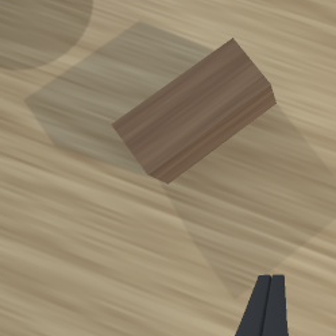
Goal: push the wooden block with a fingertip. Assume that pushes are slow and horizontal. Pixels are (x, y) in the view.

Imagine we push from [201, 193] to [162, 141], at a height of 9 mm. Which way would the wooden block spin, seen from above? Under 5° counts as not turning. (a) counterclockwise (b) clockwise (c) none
b
